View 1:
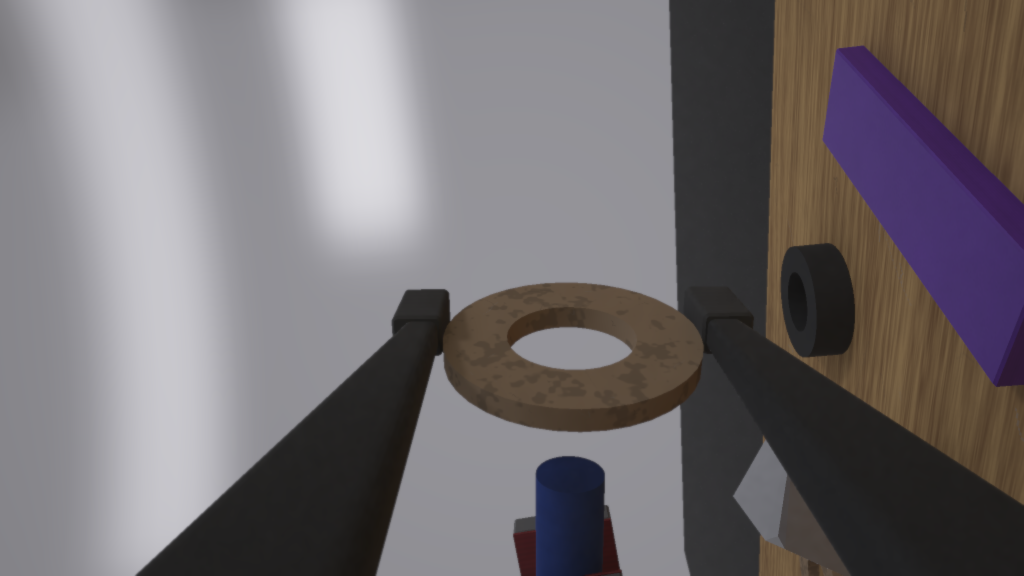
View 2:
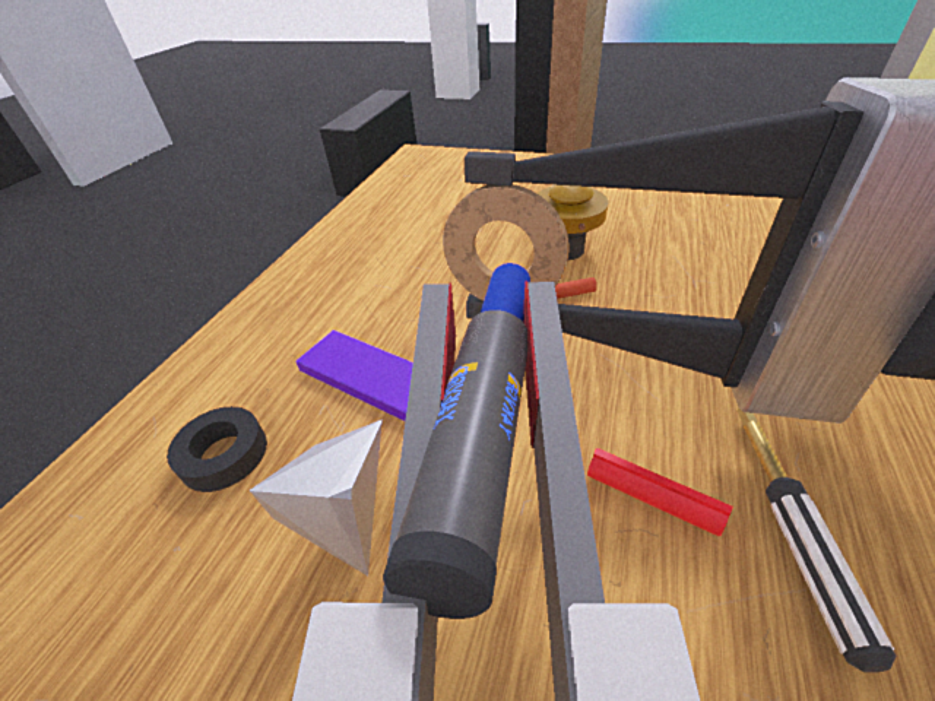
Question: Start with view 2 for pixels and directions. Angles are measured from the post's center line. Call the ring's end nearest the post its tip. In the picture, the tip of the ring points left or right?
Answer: left

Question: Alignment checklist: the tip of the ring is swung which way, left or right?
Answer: left

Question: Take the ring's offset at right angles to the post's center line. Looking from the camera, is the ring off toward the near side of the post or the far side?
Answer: Far side

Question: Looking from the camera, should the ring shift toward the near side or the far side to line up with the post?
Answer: Near side

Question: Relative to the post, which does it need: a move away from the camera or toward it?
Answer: toward

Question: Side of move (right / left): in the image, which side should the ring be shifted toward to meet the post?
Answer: Right

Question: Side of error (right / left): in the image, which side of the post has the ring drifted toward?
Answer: Left

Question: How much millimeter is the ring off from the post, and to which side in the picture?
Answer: 5.5 mm to the left
